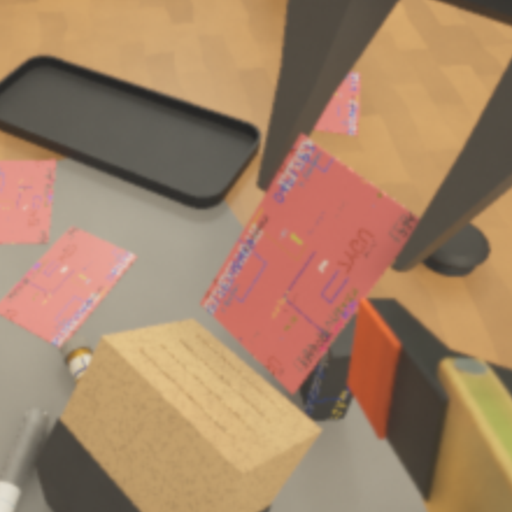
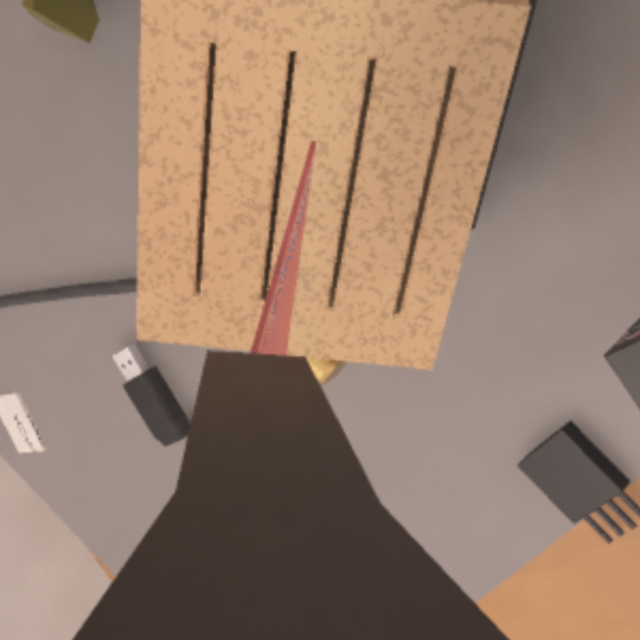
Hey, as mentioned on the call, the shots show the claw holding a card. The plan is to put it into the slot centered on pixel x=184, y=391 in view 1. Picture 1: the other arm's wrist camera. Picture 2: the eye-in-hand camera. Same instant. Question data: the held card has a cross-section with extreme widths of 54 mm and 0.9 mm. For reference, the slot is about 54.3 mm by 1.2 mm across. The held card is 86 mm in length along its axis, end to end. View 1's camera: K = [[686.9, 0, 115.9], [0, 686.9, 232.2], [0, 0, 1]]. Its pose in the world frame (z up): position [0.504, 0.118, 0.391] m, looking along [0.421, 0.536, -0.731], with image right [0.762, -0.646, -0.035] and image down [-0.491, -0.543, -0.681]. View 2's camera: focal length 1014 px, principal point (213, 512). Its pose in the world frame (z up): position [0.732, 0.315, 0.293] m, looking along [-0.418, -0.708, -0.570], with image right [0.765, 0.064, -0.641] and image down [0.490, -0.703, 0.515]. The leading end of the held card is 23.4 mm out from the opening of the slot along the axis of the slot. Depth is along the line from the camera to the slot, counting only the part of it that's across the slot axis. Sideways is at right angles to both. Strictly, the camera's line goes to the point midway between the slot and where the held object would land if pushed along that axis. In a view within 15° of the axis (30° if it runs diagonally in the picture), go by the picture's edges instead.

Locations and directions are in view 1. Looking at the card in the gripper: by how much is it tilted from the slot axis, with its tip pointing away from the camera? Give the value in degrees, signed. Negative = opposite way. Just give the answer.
8

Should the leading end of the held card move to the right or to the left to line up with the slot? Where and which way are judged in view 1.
Left

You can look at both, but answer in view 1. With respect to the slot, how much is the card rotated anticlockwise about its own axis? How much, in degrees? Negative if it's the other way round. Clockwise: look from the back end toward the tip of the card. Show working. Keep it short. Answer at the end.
Across its tip, its midline runs from (202, 305) to (290, 391)
Matched to the slot, that would run from (202, 305) to (290, 391)
So it's rolled about 0°
Final answer: 0

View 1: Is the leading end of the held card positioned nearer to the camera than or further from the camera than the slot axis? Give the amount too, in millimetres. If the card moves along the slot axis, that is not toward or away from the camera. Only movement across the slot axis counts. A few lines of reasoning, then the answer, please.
View 1: tip at (244, 346), slot at (184, 391)
View 2: tip at (295, 271), slot at (204, 181)
Let g be the gap along the axis, d the offset away from view 1's camera, and s the offset to the right in view 1
s ≈ 11.4 mm
In view 1 it looks 28.5 mm out along the axis: 0.87 g + 0.49 d - 0.01 s = 28.5
In view 2 it looks 20.3 mm across the axis (right is positive): 0.88 d + 0.47 s = 20.3
Solving: g = 23.3 mm, d = 17.0 mm
Final answer: Further, 17.0 mm
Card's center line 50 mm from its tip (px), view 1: (306, 253)
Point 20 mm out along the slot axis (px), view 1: (206, 353)
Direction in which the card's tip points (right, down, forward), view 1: [-0.38, 0.79, 0.49]
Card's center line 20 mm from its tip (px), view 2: (278, 337)
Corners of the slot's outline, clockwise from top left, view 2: (209, 49), (215, 50), (200, 290), (194, 290)
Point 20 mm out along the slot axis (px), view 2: (194, 230)
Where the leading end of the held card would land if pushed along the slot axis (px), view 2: (298, 210)
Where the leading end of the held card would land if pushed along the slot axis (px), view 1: (218, 389)

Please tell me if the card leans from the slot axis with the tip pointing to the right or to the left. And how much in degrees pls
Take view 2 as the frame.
Right, 7°

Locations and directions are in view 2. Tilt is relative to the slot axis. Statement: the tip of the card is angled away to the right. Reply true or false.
true
